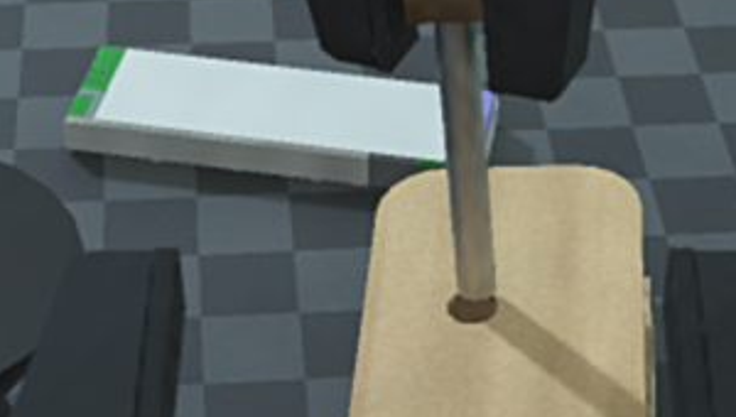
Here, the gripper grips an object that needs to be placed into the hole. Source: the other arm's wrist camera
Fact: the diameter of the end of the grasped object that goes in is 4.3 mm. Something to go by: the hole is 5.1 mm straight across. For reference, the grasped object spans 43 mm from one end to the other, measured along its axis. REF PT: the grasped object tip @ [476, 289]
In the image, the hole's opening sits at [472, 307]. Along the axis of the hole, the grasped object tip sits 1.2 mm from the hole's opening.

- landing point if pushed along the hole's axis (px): [477, 298]
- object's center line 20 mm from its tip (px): [464, 139]
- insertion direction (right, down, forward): [0.09, 0.79, 0.61]
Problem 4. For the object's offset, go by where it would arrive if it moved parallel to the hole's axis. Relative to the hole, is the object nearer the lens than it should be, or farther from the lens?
Farther
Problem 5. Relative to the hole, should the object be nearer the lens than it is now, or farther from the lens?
Nearer
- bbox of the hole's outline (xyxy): [448, 291, 495, 322]
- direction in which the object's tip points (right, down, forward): [0.08, 0.80, 0.60]
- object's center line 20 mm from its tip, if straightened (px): [463, 141]
